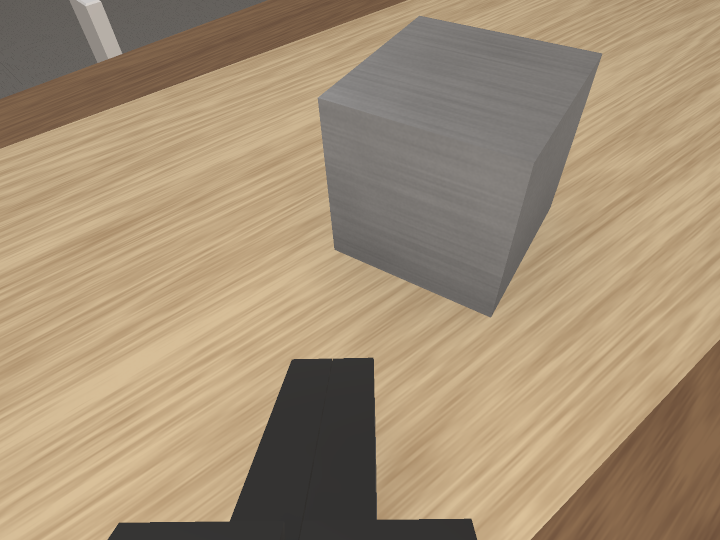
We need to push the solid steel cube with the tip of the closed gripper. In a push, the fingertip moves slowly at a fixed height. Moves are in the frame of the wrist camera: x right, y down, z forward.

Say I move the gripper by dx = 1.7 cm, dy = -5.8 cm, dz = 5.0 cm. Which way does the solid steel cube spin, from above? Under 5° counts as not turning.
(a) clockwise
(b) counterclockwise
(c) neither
a

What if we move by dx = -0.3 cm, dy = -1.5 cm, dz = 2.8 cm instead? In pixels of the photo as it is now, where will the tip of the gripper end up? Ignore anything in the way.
[328, 319]
